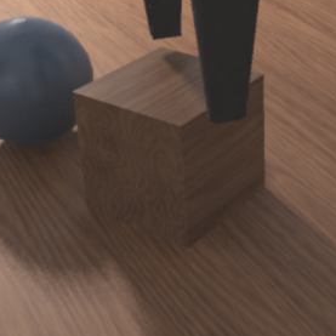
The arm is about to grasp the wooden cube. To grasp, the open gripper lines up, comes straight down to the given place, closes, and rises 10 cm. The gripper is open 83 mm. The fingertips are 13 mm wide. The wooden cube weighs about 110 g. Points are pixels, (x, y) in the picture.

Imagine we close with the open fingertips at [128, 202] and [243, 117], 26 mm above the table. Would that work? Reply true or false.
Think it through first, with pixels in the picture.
Way in: clear.
The fingers overlap it by 30 mm from their tips.
Width at the pads: 56 mm
Once gripped, the pads press on it head-on.
Weight: about 110 g
Center of mass: [173, 141], 11 mm horizontally from the middle of where it's gripped
The pads can hold that.
Answer: true
